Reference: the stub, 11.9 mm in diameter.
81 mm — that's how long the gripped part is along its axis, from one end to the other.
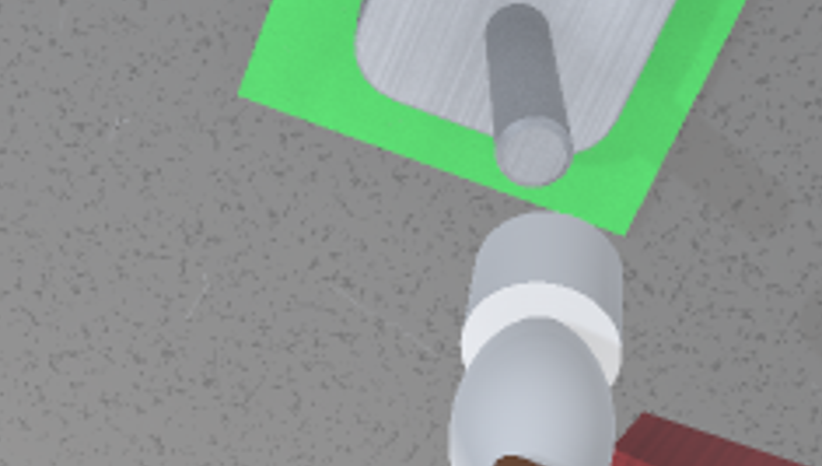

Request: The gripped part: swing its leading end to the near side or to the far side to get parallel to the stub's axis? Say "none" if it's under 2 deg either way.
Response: none

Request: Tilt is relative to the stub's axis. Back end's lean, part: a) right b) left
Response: b

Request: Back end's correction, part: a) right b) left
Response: a

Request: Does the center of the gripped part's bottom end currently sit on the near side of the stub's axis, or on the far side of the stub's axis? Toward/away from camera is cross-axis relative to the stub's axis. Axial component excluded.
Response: far side

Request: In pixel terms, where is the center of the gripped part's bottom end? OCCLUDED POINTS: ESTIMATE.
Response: (548, 274)

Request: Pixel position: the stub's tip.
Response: (534, 156)

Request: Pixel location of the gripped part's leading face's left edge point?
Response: (475, 279)

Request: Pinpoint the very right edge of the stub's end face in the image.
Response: (565, 151)

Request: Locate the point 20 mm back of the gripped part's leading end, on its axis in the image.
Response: (539, 358)

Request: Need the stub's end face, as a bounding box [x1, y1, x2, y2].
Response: [503, 127, 566, 183]

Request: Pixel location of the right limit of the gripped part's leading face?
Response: (622, 270)

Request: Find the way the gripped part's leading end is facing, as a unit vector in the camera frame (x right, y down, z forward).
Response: [0.17, -0.44, 0.88]

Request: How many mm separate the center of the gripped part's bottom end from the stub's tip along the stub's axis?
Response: 25.9 mm

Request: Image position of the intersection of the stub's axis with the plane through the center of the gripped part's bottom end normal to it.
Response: (546, 236)

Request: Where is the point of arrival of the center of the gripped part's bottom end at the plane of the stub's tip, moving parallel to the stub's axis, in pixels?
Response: (536, 191)
